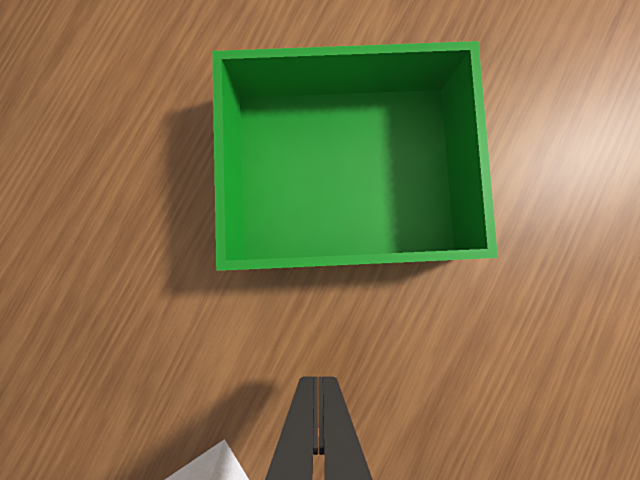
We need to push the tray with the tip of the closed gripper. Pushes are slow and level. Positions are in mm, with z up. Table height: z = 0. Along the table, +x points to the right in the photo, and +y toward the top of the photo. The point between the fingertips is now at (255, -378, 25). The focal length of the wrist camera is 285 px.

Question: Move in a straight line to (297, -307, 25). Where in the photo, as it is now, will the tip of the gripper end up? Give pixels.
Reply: (409, 217)

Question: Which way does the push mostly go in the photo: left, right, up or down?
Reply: up

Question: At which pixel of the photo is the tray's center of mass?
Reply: (346, 168)

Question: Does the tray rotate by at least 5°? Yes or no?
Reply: Yes
